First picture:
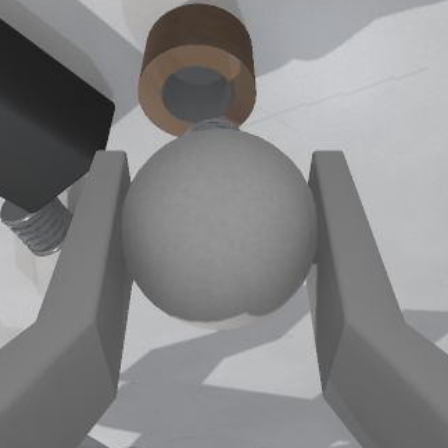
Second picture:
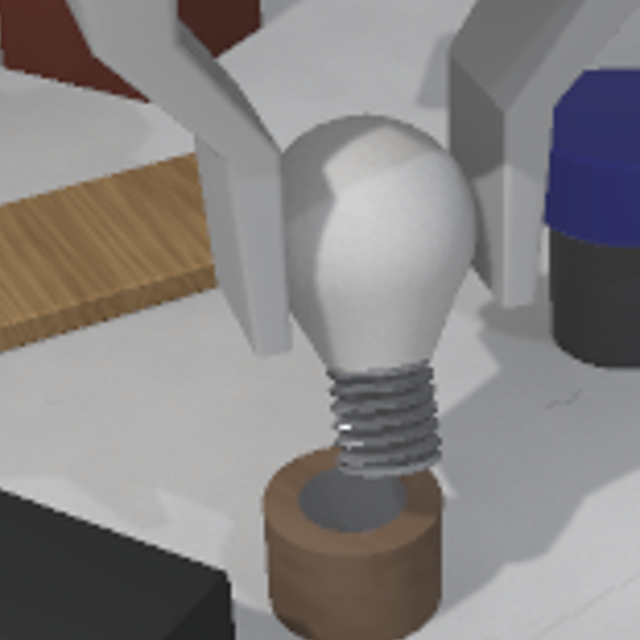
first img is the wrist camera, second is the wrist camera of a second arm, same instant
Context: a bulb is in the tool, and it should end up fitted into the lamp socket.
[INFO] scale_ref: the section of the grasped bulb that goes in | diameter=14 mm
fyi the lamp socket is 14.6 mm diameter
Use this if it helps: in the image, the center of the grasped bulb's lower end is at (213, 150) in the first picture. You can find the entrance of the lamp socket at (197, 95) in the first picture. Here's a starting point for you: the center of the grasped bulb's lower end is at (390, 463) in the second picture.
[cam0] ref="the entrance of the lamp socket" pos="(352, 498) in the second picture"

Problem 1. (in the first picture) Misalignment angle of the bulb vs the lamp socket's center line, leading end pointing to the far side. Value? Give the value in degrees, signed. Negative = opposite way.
+22
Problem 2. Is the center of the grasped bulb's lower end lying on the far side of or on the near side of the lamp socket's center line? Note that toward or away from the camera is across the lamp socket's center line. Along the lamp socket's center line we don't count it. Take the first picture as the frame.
far side
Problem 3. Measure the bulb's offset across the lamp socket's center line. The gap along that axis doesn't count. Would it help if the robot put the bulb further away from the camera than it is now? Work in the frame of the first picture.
No
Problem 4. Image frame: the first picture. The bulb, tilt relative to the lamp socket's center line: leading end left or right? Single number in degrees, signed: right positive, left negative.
-1
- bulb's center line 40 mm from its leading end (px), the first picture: (222, 261)
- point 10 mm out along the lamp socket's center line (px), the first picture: (195, 127)
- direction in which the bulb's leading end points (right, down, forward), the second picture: [0.11, 0.98, 0.14]
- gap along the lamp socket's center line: 9.4 mm
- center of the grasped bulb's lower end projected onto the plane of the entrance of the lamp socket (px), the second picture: (391, 520)
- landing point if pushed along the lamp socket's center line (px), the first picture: (213, 119)
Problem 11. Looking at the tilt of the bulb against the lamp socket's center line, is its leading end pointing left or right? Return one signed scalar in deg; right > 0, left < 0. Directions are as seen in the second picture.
+4
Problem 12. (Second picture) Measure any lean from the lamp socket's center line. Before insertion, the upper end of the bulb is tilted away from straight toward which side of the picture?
Left
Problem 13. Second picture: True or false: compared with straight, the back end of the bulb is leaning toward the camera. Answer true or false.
false
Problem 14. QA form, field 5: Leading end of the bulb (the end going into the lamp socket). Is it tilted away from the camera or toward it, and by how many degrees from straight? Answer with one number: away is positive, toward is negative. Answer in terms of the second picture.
-22°
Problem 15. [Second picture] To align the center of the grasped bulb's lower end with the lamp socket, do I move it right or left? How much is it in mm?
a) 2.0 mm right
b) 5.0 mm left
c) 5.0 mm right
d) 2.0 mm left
b
